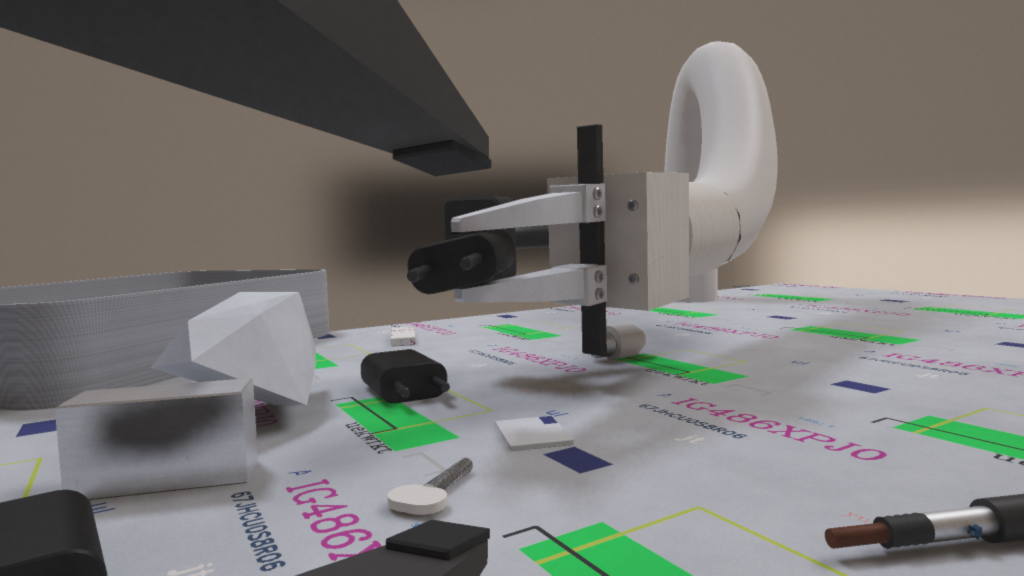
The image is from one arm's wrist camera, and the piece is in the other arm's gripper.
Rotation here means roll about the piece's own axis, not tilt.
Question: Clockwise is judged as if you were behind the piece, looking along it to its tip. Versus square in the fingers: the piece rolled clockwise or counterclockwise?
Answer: Clockwise
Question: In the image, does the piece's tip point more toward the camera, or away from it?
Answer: Toward
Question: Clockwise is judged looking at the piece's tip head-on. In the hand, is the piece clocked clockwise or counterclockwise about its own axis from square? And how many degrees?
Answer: 12° counterclockwise
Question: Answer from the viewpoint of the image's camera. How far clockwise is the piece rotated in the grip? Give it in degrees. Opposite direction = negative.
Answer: -12
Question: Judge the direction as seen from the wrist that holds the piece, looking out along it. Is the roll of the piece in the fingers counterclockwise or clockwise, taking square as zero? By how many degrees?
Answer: 12° clockwise
